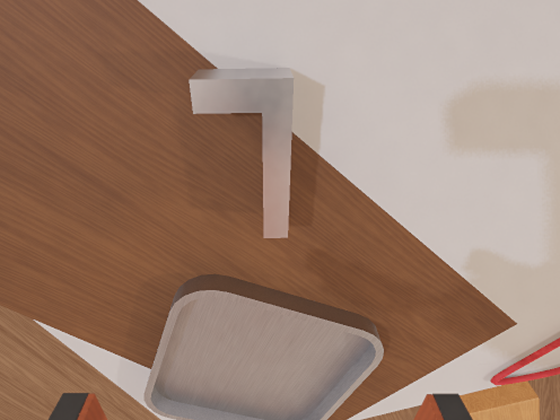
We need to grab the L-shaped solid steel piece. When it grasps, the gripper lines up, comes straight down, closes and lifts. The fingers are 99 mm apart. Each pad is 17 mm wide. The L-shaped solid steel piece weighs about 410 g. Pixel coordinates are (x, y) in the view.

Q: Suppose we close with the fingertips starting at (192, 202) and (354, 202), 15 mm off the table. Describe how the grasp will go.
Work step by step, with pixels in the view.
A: Way in: clear.
The fingers overlap it by 15 mm from their tips.
Width at the pads: 13 mm
Once gripped, the pads press on it head-on.
Weight: about 410 g
Center of mass: (263, 141), 37 mm horizontally from the middle of where it's gripped
The pads can hold that.
Answer: It's held firmly, and lifts cleanly.
